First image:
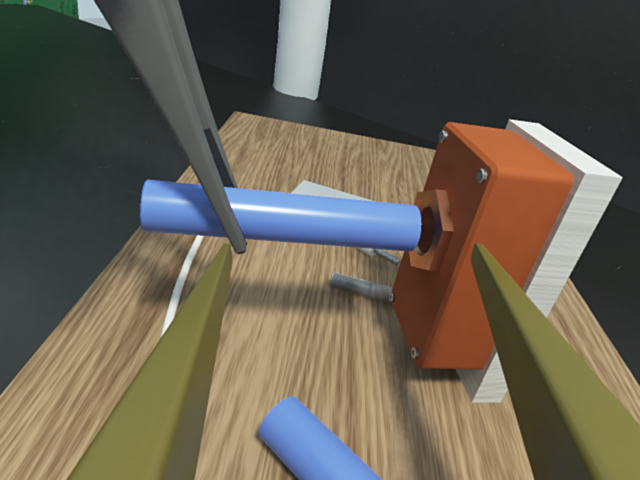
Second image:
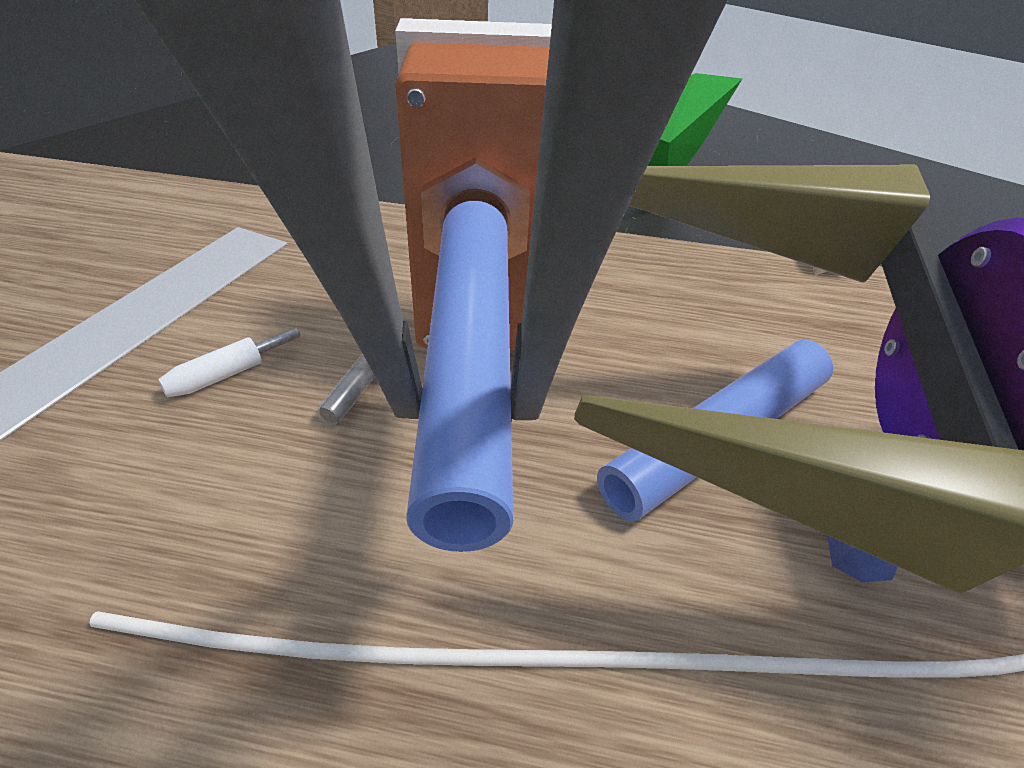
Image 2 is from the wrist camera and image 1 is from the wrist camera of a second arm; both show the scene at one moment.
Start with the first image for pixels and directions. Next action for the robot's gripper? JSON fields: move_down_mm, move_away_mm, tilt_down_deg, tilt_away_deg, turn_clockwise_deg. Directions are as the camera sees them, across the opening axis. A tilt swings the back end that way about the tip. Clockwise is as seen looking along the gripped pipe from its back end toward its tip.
{"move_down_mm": 0.0, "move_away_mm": 0.0, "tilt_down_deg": 0, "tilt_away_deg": 0, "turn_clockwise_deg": 0}
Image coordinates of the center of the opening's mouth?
(422, 229)
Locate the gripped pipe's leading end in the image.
(411, 228)
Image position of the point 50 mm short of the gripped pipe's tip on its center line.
(289, 217)
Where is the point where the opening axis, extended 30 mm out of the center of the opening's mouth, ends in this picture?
(351, 223)
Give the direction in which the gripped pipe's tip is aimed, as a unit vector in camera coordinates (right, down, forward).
[0.98, 0.08, 0.20]
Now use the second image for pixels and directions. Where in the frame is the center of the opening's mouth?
(475, 222)
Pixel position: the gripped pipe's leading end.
(475, 230)
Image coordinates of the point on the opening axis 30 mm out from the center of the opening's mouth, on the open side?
(472, 278)
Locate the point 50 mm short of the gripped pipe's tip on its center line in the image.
(469, 337)
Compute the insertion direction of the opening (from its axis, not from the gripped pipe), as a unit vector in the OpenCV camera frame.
[-0.02, -0.67, 0.74]
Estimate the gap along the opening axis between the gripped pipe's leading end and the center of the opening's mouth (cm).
0.48 cm
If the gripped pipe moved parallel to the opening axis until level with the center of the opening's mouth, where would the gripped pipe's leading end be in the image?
(475, 222)
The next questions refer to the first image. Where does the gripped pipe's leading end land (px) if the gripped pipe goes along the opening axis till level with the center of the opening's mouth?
(422, 229)
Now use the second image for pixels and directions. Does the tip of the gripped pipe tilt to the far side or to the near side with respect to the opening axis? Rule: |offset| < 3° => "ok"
ok
